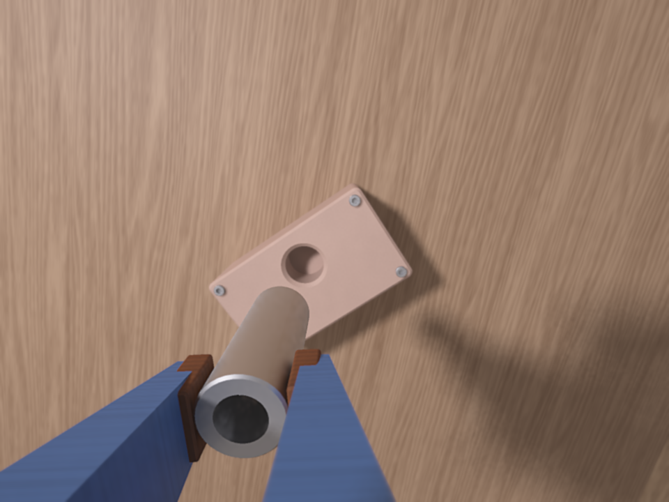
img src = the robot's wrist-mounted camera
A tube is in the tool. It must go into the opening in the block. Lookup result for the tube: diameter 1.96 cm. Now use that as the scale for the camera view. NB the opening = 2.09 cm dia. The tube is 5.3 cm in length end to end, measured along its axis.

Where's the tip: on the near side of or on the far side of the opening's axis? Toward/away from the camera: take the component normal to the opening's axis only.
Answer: near side
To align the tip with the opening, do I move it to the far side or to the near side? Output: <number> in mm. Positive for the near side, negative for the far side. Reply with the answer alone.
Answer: -3
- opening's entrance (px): (304, 265)
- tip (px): (280, 313)
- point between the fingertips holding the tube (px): (257, 382)
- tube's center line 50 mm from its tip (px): (244, 409)
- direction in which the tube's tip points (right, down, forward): [0.01, -0.23, 0.97]
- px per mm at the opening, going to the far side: 1.8
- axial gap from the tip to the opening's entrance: 73 mm
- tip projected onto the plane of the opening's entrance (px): (301, 258)
